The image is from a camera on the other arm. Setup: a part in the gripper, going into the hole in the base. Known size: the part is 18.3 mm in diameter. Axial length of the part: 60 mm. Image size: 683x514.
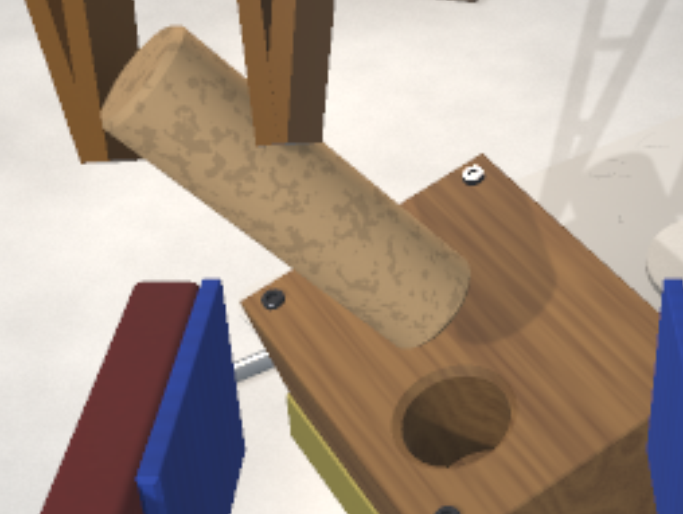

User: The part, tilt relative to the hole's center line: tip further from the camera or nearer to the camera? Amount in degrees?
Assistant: nearer, 14 degrees

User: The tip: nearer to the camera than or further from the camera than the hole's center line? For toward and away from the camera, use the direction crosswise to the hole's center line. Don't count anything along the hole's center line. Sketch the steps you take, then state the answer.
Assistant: Tip at (434, 305), hole at (453, 415)
Gap along the axis ≈ 21.8 mm
Pushed straight in, it lands at (463, 384)
Its miss has a component of 25.5 px further from the camera
Scale that way ≈ 4.34 px/mm
Offset = 25.5 / 4.34 = 5.9 mm
Answer: further

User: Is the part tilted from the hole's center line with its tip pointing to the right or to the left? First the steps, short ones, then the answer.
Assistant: Tip at (434, 305)
50 mm back along its center line: (193, 116)
If it were straight, that would be at (345, 63)
The difference has a component of 165.7 px to the left
At about 7.15 px/mm, that's 165.7 / 7.15 = 23.2 mm
Its back end leans asin(23.2 / 50) = 28° that way, so its tip points to the right
Answer: right

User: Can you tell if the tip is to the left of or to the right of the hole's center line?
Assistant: right

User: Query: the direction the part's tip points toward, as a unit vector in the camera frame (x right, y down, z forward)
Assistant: [0.68, 0.50, 0.54]

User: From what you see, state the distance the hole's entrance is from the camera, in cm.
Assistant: 22.5 cm

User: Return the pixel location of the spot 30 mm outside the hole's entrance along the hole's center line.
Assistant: (410, 304)

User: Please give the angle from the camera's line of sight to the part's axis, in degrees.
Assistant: 62 degrees

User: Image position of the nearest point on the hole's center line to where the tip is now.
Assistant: (423, 337)
